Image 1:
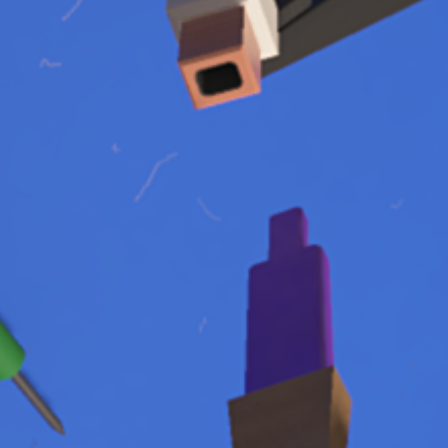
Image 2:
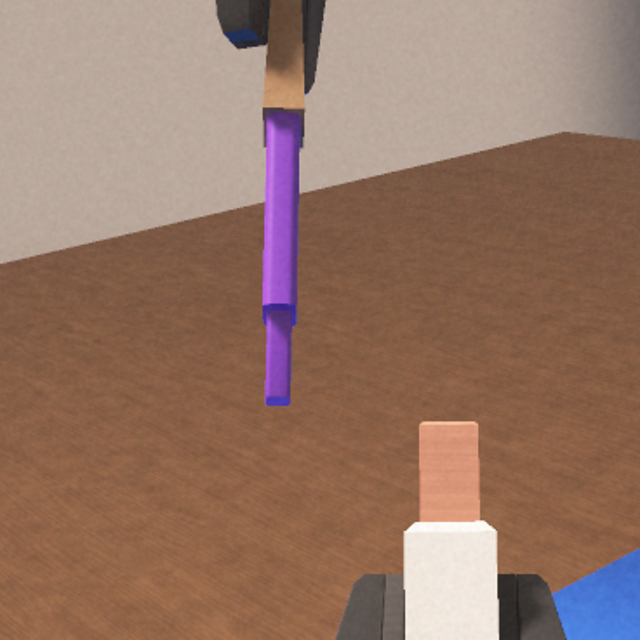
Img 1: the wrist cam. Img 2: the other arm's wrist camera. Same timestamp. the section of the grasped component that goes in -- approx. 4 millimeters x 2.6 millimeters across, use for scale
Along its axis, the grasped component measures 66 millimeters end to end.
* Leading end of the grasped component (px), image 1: (288, 219)
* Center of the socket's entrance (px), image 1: (218, 79)
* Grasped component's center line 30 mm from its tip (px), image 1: (289, 395)
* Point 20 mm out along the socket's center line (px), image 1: (212, 176)
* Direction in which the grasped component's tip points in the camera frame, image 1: [0.01, -0.48, 0.88]
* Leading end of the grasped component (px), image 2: (277, 401)
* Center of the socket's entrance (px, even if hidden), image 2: (448, 427)
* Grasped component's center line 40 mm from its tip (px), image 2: (285, 53)
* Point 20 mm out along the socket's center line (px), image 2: (445, 246)
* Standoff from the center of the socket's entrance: 2.5 mm
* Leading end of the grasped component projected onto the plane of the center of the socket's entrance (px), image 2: (277, 425)
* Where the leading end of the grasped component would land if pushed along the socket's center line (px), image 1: (288, 207)

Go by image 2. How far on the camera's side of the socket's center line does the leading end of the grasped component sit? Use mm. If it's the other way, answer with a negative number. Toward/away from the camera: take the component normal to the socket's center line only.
1.6

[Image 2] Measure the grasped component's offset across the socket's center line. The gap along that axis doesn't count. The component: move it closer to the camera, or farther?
Farther

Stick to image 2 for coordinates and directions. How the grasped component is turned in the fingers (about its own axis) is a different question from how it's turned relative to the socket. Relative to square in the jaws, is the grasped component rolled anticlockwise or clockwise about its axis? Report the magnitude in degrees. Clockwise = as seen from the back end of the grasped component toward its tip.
Anticlockwise, 22 degrees

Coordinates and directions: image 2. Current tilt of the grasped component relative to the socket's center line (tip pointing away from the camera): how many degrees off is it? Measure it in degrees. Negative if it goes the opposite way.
0

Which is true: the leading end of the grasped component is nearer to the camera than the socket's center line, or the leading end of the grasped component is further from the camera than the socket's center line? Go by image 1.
Further

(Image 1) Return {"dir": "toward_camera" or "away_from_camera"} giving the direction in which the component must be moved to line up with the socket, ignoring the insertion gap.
{"dir": "toward_camera"}
